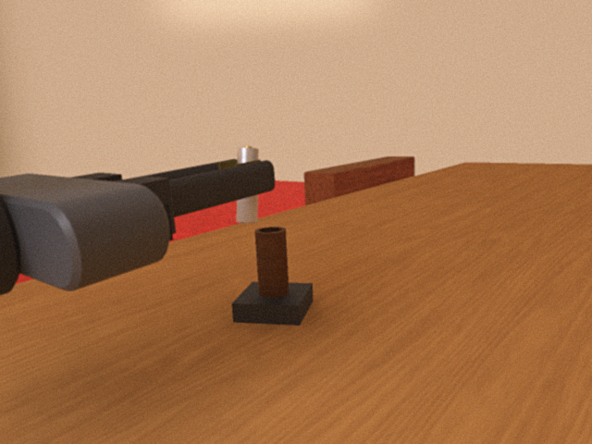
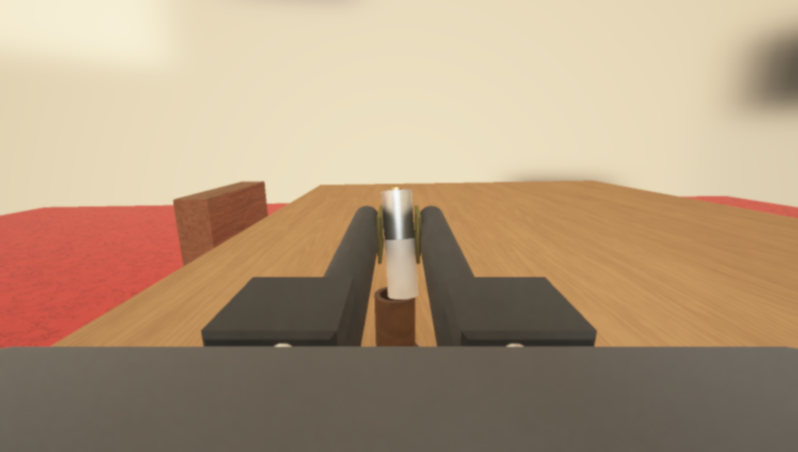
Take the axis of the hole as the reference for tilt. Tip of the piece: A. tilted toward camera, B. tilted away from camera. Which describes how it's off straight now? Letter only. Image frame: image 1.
A
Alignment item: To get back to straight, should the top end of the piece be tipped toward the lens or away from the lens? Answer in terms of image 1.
The top end should be tipped 9° toward the lens.
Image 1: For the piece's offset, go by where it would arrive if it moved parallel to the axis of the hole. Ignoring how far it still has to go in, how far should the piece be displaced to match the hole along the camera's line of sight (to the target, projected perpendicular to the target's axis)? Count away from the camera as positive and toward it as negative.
+23.3 mm
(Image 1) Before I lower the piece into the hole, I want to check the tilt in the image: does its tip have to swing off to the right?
Yes
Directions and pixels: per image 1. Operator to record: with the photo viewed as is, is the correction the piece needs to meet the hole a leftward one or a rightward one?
Rightward
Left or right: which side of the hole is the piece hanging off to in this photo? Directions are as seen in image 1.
left
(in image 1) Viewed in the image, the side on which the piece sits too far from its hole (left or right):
Left
